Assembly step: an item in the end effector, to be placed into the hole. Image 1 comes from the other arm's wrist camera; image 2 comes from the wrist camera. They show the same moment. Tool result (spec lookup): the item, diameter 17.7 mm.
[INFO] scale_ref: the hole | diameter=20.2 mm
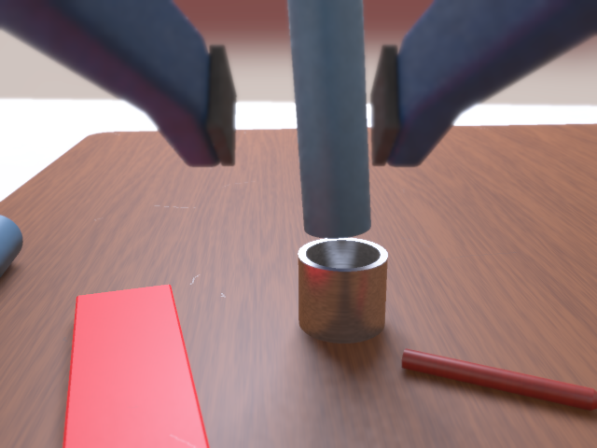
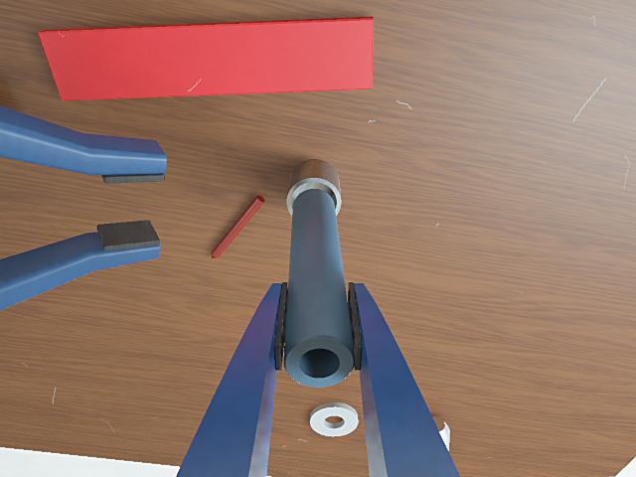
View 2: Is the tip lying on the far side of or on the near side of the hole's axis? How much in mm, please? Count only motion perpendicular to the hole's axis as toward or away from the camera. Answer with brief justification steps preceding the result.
View 2: tip at (313, 207), hole at (313, 202)
View 1: tip at (337, 227), hole at (342, 253)
Let g be the gap along the axis, d the offset away from view 2's camera, and s the offset to the right in view 2
s ≈ -0.1 mm
In view 2 it looks 2.2 mm out along the axis: 0.47 g + 0.88 d = 2.2
In view 1 it looks 6.9 mm out along the axis: 0.93 g + 0.11 d + 0.36 s = 6.9
Solving: g = 7.6 mm, d = -1.6 mm
Answer: 1.6 mm to the near side

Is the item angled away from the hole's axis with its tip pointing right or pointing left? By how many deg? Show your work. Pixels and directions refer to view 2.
Tip at (313, 207)
50 mm back along its center line: (316, 274)
If it were straight, that would be at (312, 281)
The difference has a component of 3.8 px right
At about 3.07 px/mm, that's 3.8 / 3.07 = 1.2 mm
Its rear end leans asin(1.2 / 50) = 1° that way, so its tip points left
Answer: 1° left

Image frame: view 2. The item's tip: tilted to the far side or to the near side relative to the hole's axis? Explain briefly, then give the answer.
If it were straight, the item would be seen about 29° from end-on
It's seen about 25° from end-on
Its rear end leans 29 - 25 = 4° to the near side, so its tip points to the far side
Answer: Far side

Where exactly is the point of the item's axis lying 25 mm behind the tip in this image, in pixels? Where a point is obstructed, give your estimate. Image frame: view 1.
(332, 133)

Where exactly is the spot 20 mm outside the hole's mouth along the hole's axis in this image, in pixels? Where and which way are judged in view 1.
(344, 181)

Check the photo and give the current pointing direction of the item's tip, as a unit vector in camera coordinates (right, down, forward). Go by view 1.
[0.07, 0.94, 0.32]

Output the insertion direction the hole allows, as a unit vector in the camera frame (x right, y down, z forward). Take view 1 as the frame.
[0.00, 0.94, 0.33]

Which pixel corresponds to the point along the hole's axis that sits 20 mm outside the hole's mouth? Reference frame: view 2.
(313, 226)

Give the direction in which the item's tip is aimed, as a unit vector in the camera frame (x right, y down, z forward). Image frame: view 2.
[-0.02, -0.49, 0.87]

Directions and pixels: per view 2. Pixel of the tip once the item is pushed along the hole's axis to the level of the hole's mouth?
(313, 199)

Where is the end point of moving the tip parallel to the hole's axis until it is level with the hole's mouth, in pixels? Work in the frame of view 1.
(337, 254)
